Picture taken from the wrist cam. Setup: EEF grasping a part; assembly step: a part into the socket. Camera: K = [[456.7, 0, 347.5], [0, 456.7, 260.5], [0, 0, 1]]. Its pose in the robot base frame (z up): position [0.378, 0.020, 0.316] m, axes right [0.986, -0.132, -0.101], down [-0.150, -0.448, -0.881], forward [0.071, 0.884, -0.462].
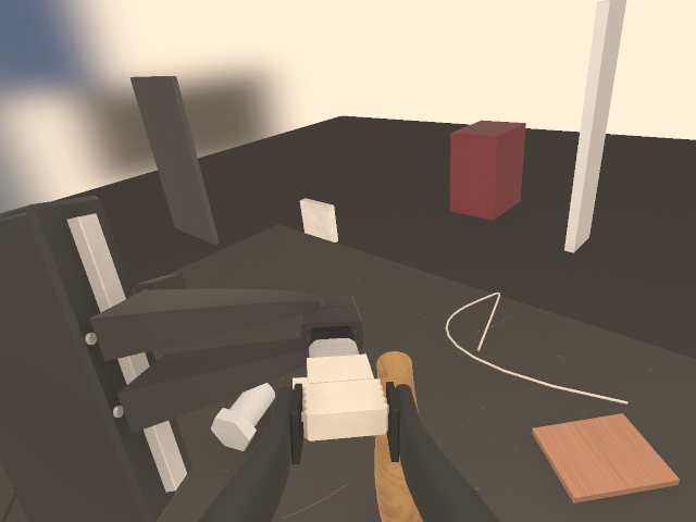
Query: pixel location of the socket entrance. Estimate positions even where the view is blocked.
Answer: (332,337)

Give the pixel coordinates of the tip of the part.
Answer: (332,345)

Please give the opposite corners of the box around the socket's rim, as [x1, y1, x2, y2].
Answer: [307, 326, 356, 347]

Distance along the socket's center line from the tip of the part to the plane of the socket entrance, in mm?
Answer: 12 mm

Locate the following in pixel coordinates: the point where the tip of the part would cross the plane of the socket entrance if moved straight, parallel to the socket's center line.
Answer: (330,332)

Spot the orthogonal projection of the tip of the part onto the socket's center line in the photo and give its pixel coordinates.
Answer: (334,350)

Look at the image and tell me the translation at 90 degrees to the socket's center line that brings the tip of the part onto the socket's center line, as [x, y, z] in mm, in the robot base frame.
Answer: [0.6, -0.5, -2.0]

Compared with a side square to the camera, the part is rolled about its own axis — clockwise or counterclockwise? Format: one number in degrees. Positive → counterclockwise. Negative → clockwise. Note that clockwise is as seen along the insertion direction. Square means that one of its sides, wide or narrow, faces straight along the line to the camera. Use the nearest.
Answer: -8.7

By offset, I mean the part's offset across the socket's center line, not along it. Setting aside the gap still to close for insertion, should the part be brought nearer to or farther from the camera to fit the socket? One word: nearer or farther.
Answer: farther

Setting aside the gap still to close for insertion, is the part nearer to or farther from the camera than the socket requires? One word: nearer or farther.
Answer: nearer

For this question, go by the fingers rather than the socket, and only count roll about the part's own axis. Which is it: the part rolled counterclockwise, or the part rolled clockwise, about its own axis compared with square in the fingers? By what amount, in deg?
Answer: clockwise, 0.6°

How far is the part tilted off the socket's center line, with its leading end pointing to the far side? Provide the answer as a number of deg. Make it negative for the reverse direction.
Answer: -5.9

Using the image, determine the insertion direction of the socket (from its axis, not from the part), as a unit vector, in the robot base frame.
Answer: [0.00, 0.97, -0.23]

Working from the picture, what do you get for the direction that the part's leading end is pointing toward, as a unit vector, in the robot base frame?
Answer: [-0.01, 0.99, -0.13]
